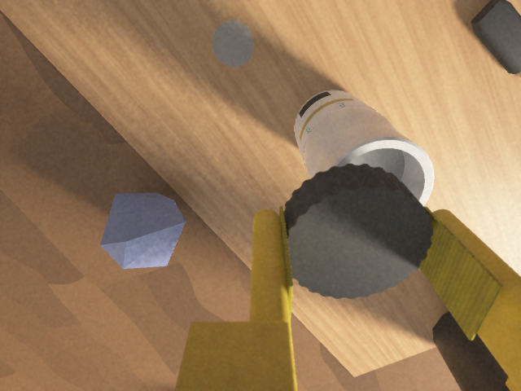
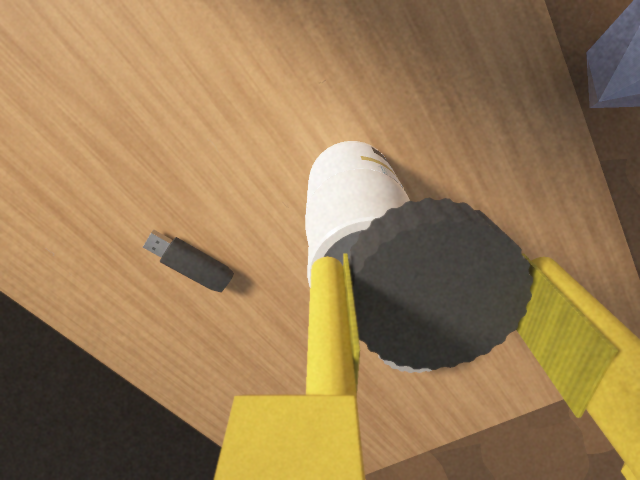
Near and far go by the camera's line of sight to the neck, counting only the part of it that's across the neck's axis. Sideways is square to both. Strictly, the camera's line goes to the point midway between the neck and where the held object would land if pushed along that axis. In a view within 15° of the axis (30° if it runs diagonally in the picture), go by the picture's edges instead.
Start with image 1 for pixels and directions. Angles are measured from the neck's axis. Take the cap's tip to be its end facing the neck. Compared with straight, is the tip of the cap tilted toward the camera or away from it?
The tip is tilted 2.5° toward the camera.
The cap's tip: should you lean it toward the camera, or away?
away
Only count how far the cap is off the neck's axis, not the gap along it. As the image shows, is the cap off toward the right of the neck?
No
